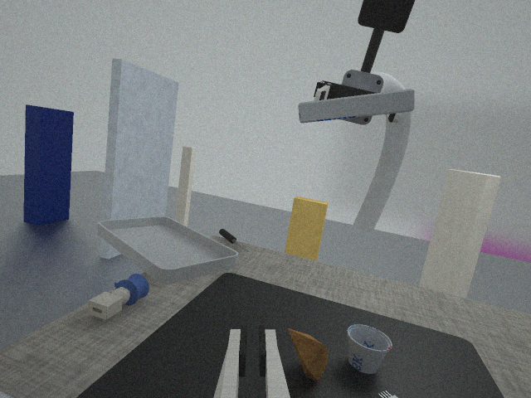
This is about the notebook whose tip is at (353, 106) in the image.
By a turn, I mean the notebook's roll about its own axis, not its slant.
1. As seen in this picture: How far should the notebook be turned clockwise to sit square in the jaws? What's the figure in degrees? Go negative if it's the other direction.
+20
